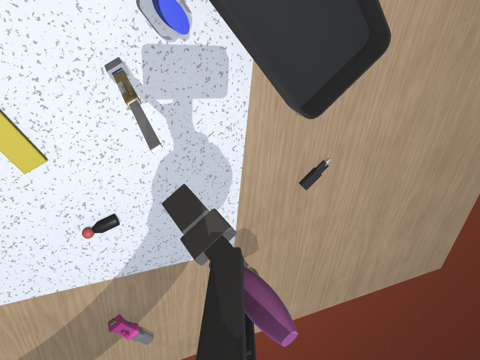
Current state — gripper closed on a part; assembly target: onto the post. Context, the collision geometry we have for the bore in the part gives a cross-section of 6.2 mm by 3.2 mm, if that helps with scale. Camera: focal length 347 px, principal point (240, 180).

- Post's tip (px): (156, 148)
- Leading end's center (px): (178, 199)
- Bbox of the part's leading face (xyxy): [160, 182, 195, 214]
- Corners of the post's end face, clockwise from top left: (150, 150), (160, 143), (163, 147), (153, 154)
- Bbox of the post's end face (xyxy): [150, 143, 163, 154]
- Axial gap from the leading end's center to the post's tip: 44.0 mm
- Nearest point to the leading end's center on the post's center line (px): (181, 197)
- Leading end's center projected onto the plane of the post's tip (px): (154, 150)
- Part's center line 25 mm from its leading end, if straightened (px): (198, 239)
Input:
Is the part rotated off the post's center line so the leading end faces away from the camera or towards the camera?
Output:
Towards
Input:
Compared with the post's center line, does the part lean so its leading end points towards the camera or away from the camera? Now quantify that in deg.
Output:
4° towards
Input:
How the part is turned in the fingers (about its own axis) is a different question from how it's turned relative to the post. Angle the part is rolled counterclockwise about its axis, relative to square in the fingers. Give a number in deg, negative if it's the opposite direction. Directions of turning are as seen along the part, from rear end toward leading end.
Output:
21
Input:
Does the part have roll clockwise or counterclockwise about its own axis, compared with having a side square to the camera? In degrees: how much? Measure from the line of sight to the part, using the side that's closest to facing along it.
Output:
5° counterclockwise
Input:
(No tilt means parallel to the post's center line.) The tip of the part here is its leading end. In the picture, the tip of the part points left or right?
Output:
left
